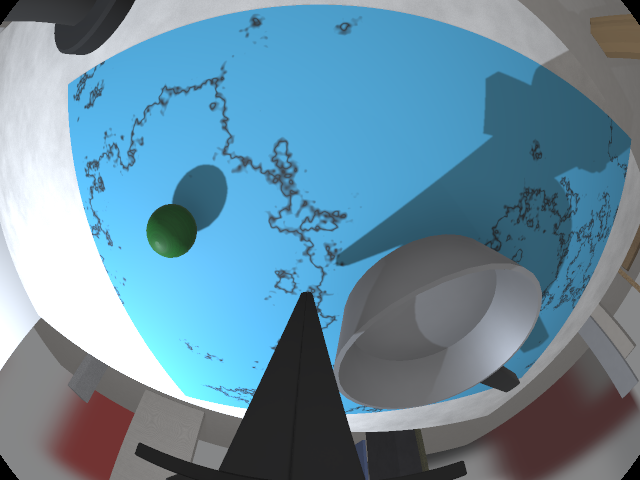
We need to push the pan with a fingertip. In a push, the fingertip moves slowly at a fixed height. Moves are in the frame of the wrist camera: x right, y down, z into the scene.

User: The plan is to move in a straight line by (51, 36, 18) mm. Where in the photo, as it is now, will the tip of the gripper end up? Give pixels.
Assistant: (379, 336)

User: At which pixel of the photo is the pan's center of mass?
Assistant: (438, 329)

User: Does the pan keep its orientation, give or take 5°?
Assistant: No.
